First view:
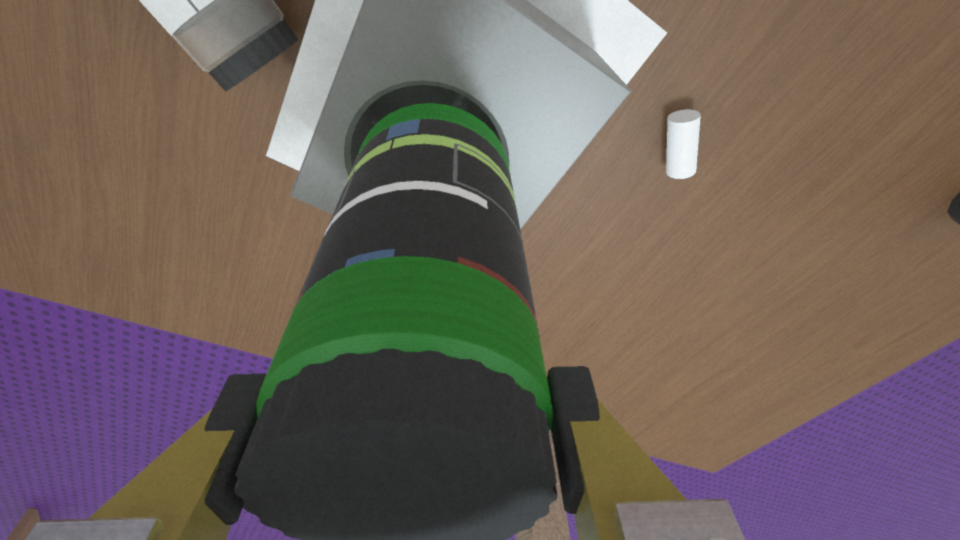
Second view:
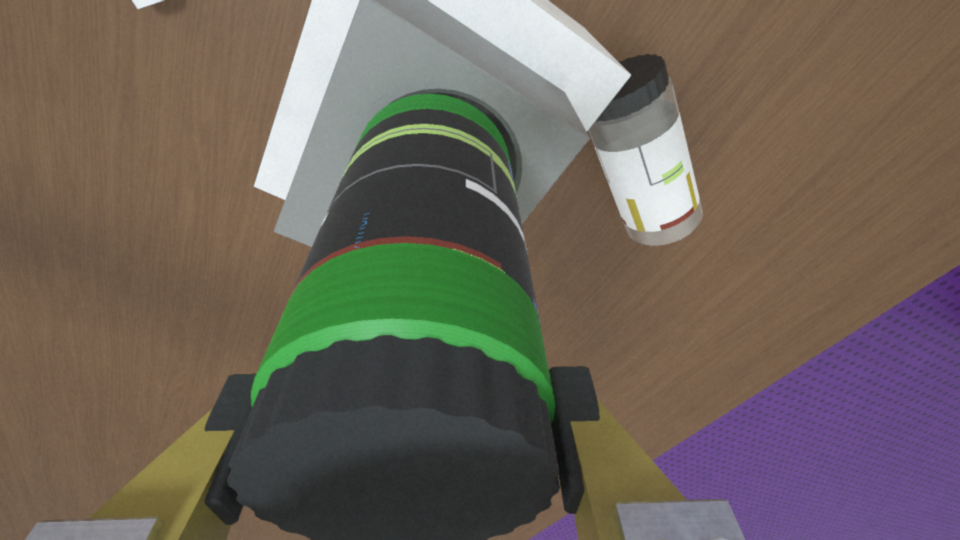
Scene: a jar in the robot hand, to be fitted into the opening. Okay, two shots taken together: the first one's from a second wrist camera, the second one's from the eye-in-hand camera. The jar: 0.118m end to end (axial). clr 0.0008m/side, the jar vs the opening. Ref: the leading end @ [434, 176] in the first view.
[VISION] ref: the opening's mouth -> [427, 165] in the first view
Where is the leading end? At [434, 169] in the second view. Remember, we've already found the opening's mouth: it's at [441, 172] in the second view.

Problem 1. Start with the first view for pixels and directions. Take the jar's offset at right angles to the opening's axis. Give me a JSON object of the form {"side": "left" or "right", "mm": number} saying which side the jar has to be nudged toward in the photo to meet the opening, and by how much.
{"side": "left", "mm": 3}
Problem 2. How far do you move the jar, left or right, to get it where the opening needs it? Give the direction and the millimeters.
3 mm left
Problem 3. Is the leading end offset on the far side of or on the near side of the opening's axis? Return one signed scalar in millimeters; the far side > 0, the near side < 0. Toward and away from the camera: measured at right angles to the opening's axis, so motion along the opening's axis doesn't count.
+2
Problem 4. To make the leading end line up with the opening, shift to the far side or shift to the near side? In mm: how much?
2 mm to the near side
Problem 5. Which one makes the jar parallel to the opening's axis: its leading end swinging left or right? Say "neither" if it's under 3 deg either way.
neither
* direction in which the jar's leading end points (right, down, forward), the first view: [-0.03, -0.64, 0.77]
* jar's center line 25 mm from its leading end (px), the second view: [430, 204]
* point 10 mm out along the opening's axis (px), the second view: [440, 184]
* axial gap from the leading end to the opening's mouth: 3 mm
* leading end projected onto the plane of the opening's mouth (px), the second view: [434, 165]
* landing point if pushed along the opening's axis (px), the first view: [435, 172]
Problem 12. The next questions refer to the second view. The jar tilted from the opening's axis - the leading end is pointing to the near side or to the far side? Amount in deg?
0 deg
